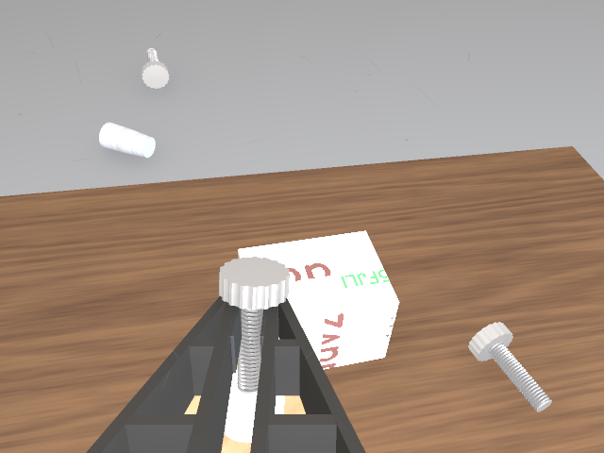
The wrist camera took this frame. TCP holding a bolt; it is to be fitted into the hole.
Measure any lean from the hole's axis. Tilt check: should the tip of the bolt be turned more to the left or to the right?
right

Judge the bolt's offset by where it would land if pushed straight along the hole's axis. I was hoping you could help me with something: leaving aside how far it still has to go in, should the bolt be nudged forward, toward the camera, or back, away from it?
back

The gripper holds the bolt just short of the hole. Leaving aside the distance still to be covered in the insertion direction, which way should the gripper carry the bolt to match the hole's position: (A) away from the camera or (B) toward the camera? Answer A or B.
A

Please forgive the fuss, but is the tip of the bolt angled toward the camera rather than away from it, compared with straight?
Yes

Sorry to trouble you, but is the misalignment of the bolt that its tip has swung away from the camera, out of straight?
No

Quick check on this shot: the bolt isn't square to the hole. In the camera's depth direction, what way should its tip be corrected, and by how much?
Away from the camera, 22.5°
